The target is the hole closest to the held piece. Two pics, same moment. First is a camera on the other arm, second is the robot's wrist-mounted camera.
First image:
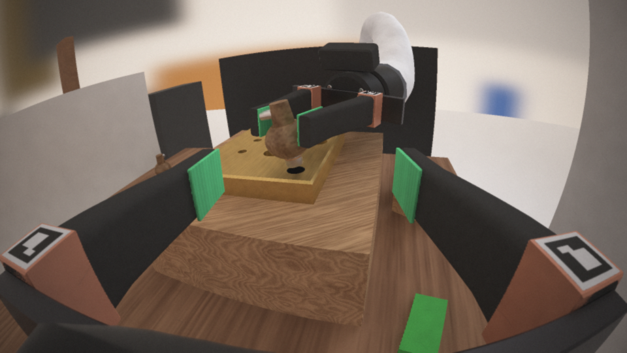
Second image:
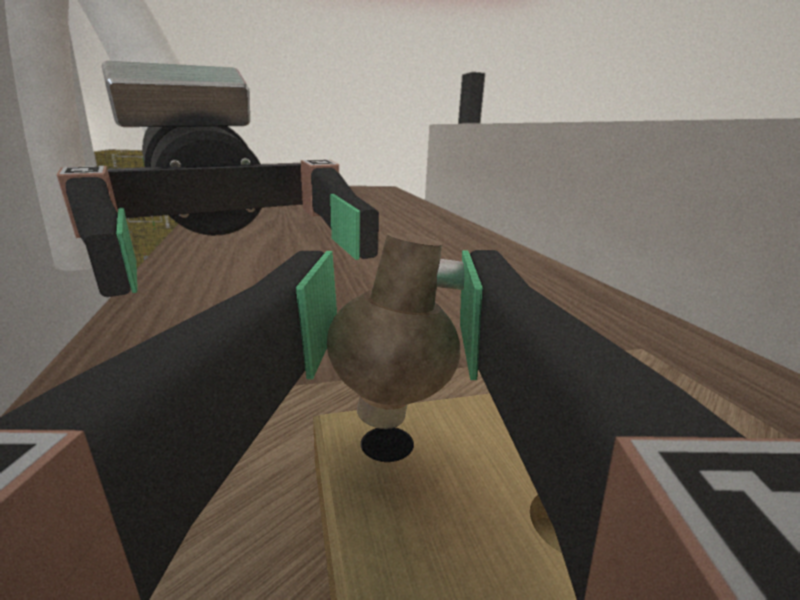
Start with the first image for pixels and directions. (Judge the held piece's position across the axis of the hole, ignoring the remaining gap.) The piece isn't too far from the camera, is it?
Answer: No, it isn't.

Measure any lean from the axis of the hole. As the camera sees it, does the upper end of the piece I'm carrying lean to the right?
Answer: No

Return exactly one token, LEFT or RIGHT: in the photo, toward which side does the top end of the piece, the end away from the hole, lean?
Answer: LEFT
